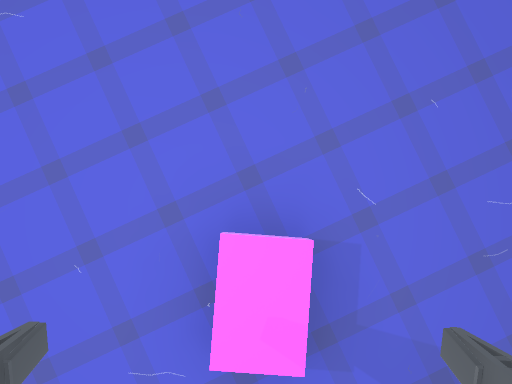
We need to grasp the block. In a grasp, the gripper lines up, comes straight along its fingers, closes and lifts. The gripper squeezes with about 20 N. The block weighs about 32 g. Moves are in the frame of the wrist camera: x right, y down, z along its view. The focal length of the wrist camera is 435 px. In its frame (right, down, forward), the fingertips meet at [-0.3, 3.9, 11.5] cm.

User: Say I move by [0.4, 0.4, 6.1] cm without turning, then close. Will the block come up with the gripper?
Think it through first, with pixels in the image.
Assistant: Open fingertips: [131, 295] and [387, 299]
Their height above the table: 1.0 cm
Way in: clear.
The fingers overlap it by 1.0 cm from their tips.
Width at the pads: 3.6 cm
Once gripped, the pads press on it head-on.
Weight: about 32 g
Center of mass: [261, 300]
The pads can hold that.
Answer: Yes

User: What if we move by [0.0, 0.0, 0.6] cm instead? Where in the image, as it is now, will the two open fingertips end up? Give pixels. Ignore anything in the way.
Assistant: [57, 329] and [432, 334]

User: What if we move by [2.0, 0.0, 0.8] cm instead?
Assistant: [133, 326] and [500, 331]

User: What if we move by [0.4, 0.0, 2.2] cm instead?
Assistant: [94, 312] and [423, 317]

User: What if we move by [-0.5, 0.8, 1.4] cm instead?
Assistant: [52, 346] and [403, 350]
